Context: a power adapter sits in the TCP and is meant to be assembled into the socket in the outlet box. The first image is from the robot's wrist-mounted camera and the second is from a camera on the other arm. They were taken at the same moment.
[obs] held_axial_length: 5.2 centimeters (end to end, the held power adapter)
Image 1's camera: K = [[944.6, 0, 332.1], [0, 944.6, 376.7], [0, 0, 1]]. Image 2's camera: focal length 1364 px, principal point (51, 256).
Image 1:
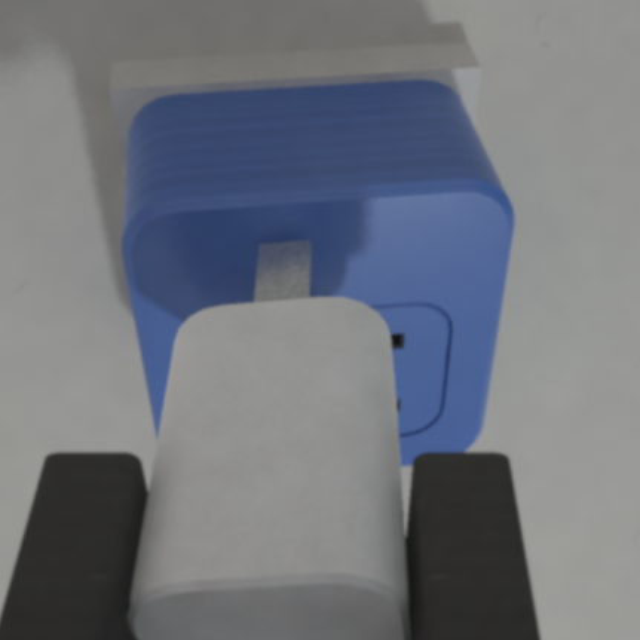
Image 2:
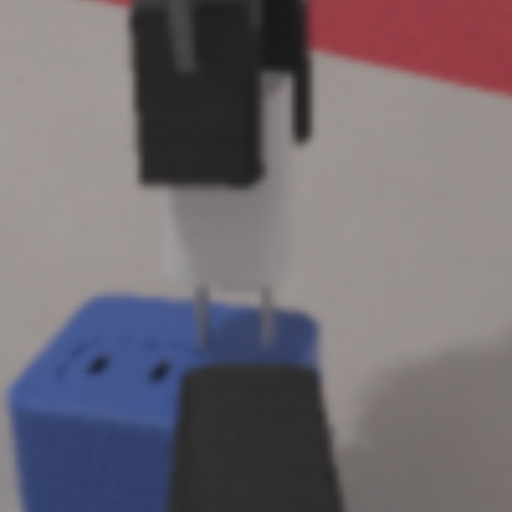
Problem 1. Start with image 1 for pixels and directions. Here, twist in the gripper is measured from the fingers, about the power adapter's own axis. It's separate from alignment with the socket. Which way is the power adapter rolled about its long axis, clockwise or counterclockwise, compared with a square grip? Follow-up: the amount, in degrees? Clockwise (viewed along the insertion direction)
6.2 deg counterclockwise
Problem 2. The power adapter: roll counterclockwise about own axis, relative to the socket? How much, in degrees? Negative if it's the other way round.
6.2
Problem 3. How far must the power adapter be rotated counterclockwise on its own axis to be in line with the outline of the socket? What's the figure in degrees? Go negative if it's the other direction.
-6.2
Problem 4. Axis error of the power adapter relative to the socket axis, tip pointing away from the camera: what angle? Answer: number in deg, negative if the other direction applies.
-0.6
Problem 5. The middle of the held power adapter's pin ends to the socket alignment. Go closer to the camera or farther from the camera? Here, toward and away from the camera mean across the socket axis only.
farther
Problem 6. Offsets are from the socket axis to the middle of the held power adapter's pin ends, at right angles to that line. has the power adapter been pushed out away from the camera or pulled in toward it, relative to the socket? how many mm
pulled in toward the camera, 20 mm
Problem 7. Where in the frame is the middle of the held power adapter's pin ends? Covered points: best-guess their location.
(292, 284)
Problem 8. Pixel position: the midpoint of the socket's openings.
(375, 376)
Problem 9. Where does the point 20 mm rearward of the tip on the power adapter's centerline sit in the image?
(287, 397)
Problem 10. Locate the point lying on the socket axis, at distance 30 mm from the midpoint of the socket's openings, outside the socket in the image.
(415, 546)
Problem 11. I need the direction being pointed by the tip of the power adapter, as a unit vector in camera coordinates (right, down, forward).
[0.00, -0.71, 0.71]
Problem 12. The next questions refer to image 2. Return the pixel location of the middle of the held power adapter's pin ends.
(236, 347)
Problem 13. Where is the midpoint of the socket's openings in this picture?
(129, 367)
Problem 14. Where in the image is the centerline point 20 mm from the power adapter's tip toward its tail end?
(232, 248)
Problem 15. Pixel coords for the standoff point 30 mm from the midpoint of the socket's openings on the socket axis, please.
(116, 224)
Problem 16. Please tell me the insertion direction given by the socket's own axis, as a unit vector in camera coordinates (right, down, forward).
[0.10, 0.91, 0.39]
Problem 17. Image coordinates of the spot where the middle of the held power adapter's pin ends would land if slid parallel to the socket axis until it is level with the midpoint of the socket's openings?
(236, 350)
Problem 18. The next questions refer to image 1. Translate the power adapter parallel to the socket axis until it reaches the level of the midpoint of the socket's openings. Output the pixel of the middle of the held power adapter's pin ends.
(292, 281)
